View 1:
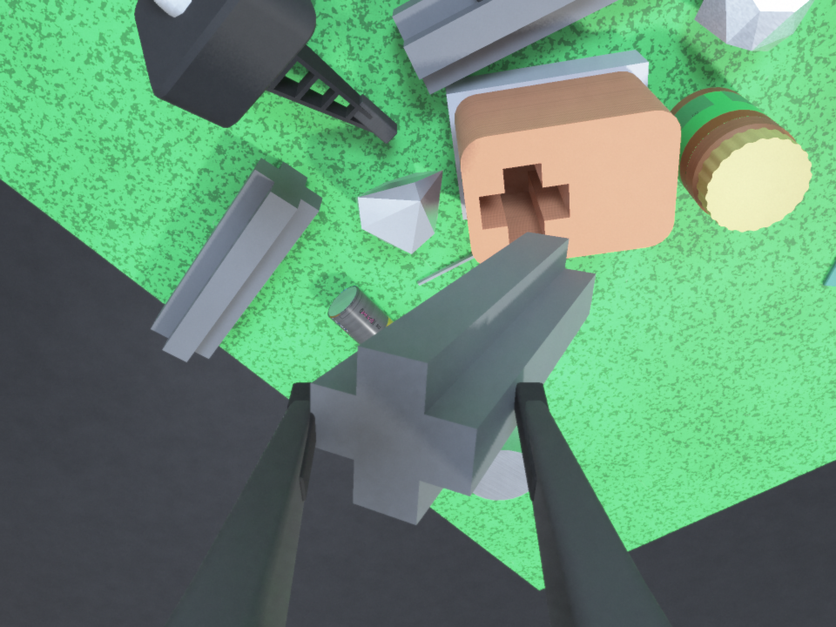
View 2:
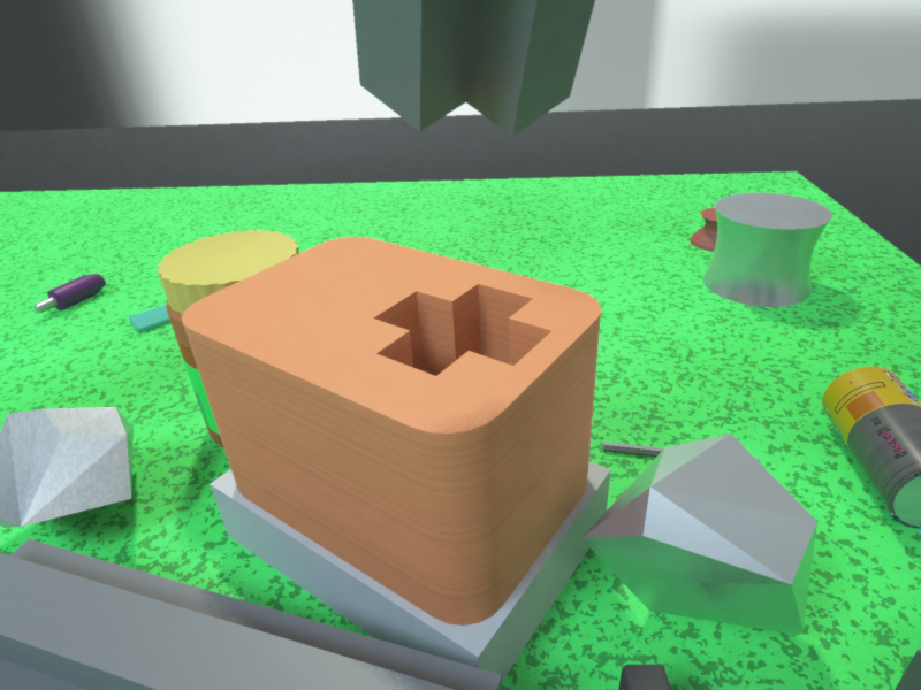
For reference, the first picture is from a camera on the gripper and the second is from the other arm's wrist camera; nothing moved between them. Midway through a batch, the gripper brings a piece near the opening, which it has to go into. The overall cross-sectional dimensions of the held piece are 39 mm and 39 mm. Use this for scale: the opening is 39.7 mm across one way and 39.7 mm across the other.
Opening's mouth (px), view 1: (524, 207)
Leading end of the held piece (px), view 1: (541, 284)
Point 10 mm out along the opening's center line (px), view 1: (527, 217)
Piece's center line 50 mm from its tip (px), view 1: (501, 324)
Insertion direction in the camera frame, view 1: [0.00, -0.58, 0.81]
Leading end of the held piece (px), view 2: (465, 62)
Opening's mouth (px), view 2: (459, 324)
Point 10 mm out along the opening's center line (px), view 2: (457, 286)
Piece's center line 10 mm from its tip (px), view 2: (469, 12)
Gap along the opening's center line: 55.8 mm
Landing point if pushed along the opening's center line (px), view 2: (476, 317)
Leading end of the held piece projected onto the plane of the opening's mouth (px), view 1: (522, 217)
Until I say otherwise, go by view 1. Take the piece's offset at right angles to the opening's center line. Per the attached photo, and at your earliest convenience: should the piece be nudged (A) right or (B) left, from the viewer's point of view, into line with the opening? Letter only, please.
A
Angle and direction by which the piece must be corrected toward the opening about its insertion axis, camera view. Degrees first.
9° counterclockwise
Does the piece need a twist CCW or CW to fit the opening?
It needs a 9° twist CCW.
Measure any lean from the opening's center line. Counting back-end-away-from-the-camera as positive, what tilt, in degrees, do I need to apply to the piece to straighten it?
24 degrees
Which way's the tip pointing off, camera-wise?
Away from the camera.
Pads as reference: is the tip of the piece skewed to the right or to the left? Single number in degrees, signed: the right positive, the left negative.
25
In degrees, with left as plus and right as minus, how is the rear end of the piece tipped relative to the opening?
+18°
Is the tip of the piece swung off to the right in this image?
Yes.
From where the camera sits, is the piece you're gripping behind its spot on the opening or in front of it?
Behind
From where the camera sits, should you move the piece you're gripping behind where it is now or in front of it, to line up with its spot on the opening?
In front
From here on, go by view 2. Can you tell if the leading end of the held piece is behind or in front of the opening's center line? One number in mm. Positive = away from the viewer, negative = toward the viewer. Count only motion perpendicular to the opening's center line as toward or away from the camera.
3.1
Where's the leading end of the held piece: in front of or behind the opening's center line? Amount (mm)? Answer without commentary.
Behind, 3.1 mm
